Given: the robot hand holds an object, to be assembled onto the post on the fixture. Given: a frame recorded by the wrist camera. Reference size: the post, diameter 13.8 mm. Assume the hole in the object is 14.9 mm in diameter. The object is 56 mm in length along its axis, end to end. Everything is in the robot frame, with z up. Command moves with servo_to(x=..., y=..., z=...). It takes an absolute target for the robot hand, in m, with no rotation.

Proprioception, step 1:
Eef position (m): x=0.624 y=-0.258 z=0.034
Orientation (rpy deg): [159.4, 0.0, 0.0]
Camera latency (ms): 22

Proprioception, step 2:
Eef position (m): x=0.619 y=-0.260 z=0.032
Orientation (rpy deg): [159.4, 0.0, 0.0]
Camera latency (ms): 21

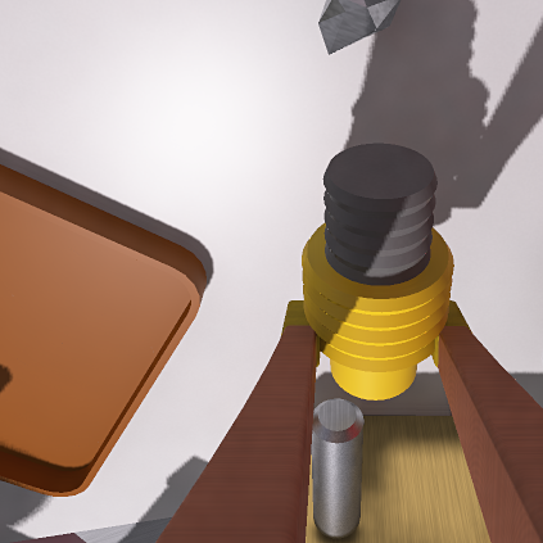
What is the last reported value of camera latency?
21 ms
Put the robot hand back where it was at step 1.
servo_to(x=0.624, y=-0.258, z=0.034)
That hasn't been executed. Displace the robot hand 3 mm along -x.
servo_to(x=0.616, y=-0.260, z=0.032)
